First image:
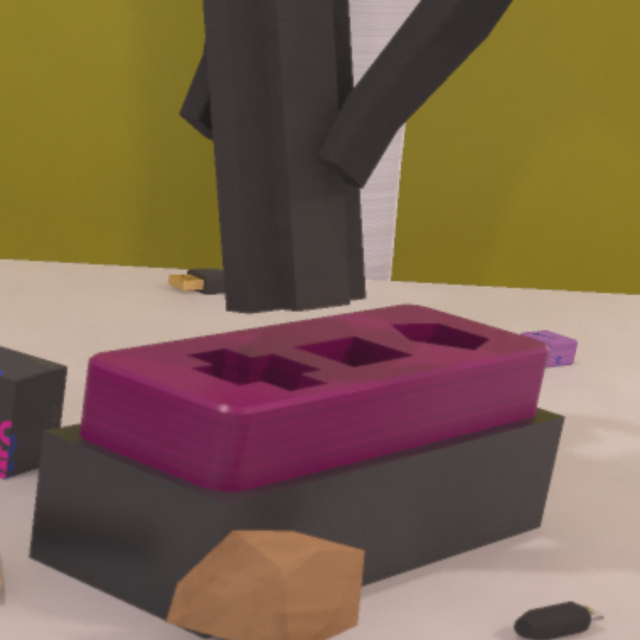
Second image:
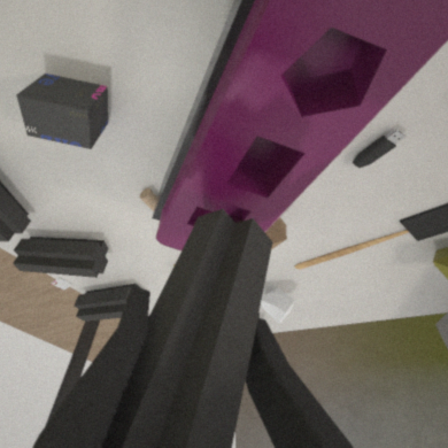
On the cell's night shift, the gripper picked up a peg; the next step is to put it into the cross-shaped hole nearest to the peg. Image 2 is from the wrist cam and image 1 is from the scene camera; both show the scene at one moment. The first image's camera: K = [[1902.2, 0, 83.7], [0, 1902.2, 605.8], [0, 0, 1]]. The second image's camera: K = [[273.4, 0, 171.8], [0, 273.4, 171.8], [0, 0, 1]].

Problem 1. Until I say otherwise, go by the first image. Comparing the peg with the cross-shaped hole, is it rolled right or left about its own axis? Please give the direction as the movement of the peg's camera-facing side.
Left
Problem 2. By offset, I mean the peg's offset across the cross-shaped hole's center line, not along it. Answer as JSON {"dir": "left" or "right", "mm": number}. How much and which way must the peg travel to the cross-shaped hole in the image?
{"dir": "left", "mm": 8.0}
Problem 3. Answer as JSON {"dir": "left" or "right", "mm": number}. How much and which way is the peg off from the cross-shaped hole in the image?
{"dir": "right", "mm": 8.0}
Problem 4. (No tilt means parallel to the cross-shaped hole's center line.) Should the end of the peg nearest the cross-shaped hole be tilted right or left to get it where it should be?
left
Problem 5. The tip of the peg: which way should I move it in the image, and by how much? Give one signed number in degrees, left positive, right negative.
13°
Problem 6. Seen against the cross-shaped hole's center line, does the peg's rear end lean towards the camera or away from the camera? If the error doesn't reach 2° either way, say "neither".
Away
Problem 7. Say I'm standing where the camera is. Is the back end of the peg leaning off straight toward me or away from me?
Away
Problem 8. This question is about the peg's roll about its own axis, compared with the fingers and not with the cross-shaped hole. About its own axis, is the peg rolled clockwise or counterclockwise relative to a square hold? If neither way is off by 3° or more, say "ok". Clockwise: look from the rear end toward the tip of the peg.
Clockwise
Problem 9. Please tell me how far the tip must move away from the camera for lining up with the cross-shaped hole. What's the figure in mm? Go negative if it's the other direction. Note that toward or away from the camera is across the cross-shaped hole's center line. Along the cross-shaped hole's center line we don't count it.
-10.7
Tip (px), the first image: [295, 305]
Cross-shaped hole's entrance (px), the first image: [256, 369]
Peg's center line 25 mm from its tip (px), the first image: [289, 214]
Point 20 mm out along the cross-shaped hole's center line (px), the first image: [267, 299]
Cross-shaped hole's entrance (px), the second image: [221, 225]
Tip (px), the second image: [231, 238]
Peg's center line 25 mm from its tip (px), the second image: [217, 280]
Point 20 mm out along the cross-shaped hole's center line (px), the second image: [220, 255]
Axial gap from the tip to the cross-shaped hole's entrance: 17.2 mm
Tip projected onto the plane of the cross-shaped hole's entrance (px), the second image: [232, 212]
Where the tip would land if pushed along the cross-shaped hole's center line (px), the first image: [286, 364]
